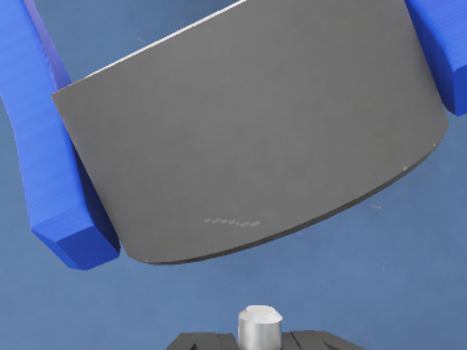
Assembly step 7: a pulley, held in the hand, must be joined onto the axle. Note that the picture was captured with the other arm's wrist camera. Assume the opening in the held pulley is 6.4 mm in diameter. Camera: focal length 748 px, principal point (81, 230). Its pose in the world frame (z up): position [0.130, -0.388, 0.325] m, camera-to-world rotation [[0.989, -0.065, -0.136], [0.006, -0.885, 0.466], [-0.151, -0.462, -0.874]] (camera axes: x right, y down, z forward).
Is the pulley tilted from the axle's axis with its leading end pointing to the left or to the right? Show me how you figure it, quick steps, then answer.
Leading end at (277, 188)
20 mm back along its center line: (210, 32)
If it were straight, that would be at (285, 14)
The difference has a component of 74.4 px to the left
At about 8.98 px/mm, that's 74.4 / 8.98 = 8.3 mm
Its back end leans asin(8.3 / 20) = 25° that way, so its leading end points to the right
Answer: Right

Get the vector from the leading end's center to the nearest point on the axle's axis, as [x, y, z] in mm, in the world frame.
[-0.9, 2.1, -2.3]

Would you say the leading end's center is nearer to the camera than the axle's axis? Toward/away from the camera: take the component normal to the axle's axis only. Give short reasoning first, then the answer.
Leading end at (277, 188), axle at (260, 309)
Gap along the axis ≈ 16.4 mm
Pushed straight on, it lands at (270, 318)
Its miss has a component of 7.8 px nearer to the camera
Scale that way ≈ 2.62 px/mm
Offset = 7.8 / 2.62 = 3.0 mm
Answer: Yes

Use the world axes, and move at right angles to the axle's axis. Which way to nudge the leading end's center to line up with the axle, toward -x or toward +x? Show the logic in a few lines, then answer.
Move to the right ≈ -1.3 mm, along [0.99, -0.15, 0.05]
Move further from the camera ≈ 3.0 mm, along [0.13, 0.64, -0.76]
x: -1.3 × 0.99 + 3.0 × 0.13 = -0.9 mm
Answer: -x

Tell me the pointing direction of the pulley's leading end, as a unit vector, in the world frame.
[0.34, -0.69, -0.64]
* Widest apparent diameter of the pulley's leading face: 347 px
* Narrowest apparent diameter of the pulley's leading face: 83 px
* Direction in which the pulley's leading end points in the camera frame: [0.43, 0.88, 0.19]
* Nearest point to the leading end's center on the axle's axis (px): (266, 183)
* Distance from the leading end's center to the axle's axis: 3.2 mm
